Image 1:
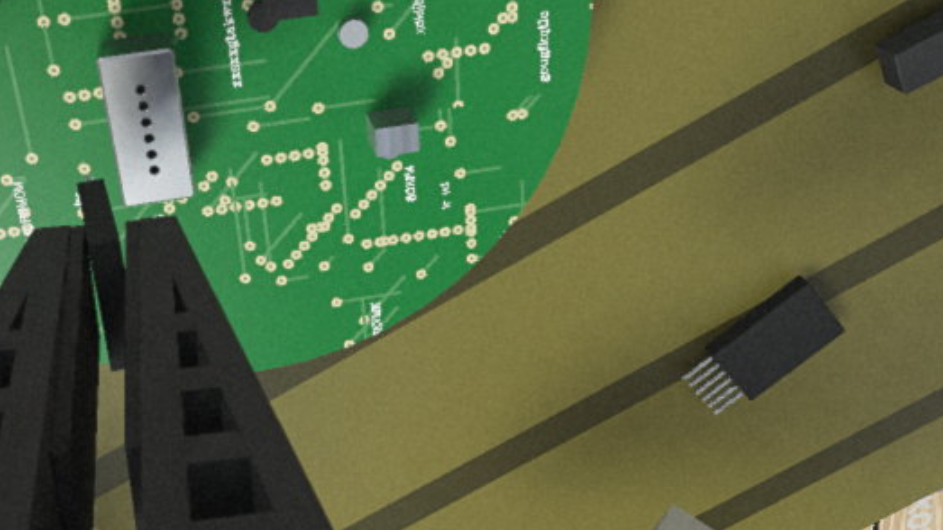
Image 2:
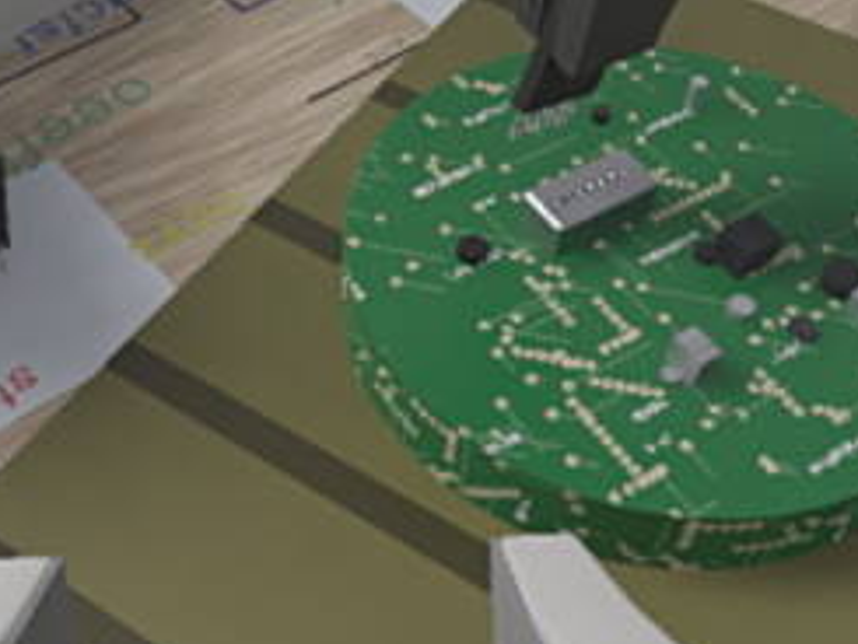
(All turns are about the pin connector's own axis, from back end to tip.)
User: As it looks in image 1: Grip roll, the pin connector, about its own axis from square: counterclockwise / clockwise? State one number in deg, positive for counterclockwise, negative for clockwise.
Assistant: 3
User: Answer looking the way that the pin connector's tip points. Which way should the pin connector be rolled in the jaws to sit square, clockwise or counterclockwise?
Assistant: Clockwise
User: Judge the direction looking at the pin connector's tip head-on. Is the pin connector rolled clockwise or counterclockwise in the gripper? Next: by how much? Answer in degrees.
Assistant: 3° clockwise
